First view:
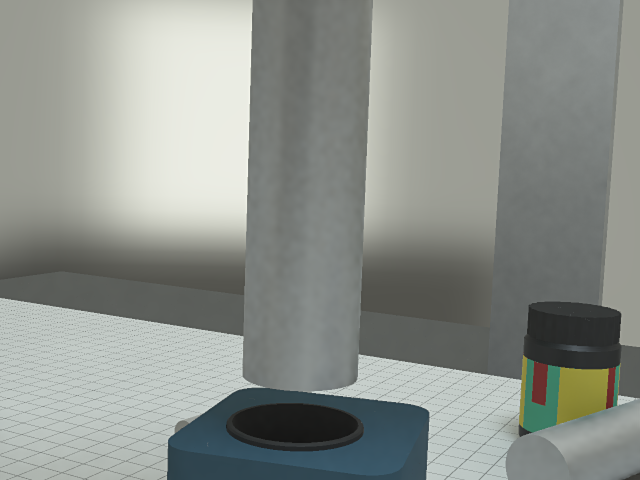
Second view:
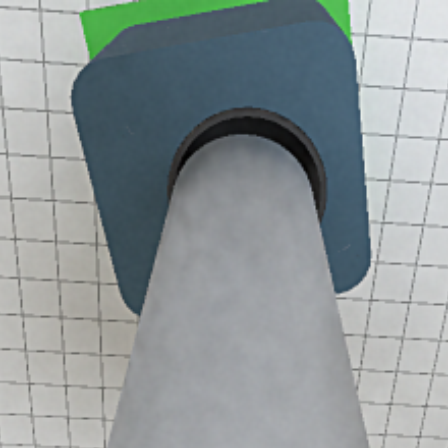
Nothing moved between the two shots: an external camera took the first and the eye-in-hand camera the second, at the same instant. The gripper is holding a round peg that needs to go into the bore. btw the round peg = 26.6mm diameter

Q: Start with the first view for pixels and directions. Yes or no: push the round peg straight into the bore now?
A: Yes. It's lined up and straight, so guide it straight in.
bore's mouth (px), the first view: [295, 422]
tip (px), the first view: [300, 375]
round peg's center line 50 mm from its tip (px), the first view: [307, 158]
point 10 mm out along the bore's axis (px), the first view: [296, 379]
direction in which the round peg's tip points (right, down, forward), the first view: [-0.04, 0.99, 0.10]
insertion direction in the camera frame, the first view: [-0.04, 0.99, 0.10]
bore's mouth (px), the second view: [247, 195]
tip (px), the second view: [242, 209]
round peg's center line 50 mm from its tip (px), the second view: [241, 318]
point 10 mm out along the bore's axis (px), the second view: [247, 210]
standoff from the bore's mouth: 11 mm
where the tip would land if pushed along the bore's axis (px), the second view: [242, 193]
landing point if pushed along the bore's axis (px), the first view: [298, 421]
